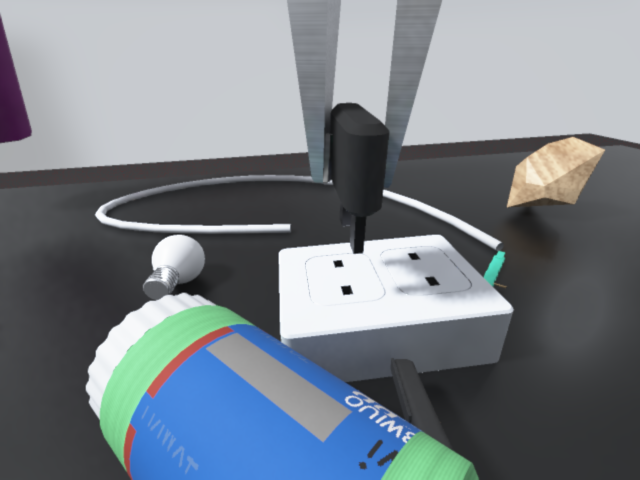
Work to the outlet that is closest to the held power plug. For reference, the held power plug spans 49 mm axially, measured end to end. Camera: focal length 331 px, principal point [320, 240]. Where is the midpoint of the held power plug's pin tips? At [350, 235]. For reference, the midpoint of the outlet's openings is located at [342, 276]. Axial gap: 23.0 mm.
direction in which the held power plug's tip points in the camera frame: [0.01, 0.85, 0.53]
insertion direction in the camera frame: [0.04, 0.89, 0.46]
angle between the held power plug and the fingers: 15°
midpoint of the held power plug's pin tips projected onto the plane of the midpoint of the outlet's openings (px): [350, 281]
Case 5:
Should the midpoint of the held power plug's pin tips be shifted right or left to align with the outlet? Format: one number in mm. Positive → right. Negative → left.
-3.6
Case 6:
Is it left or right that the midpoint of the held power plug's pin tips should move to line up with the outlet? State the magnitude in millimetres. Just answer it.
left, 3.6 mm
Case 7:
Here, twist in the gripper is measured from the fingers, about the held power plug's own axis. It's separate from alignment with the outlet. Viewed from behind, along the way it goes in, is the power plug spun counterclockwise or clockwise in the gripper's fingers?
counterclockwise
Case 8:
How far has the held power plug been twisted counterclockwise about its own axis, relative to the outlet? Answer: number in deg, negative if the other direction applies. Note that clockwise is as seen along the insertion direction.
1
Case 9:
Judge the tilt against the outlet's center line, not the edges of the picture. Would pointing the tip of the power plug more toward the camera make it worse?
No
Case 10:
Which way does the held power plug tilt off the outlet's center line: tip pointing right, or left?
left
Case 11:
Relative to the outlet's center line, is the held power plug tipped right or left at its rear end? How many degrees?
right, 2°
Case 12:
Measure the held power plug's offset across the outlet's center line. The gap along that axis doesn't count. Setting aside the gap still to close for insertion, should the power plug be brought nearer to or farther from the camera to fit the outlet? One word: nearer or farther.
farther
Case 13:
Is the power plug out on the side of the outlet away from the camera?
No
